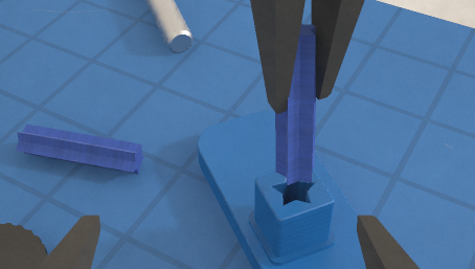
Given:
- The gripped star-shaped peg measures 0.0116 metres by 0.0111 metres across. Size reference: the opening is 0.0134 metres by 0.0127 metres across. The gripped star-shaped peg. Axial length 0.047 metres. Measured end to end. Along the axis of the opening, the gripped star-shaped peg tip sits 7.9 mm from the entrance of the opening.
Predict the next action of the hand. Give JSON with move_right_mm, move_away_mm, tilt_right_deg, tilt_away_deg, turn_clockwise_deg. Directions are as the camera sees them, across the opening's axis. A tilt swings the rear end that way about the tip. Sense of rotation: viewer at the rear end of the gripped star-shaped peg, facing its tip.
{"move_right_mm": -0.3, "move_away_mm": 0.7, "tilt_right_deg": 3, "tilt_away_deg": -11, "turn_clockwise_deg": 2}

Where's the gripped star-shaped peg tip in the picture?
(296, 173)

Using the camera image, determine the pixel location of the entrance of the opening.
(293, 189)

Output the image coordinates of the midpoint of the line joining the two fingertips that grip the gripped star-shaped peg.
(299, 101)

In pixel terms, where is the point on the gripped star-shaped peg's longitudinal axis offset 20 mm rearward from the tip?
(296, 117)

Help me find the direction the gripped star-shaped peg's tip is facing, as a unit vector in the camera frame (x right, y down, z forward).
[0.05, 0.84, 0.55]

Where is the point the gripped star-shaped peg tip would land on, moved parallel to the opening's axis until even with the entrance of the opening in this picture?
(294, 191)

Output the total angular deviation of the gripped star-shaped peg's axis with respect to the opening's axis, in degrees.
11
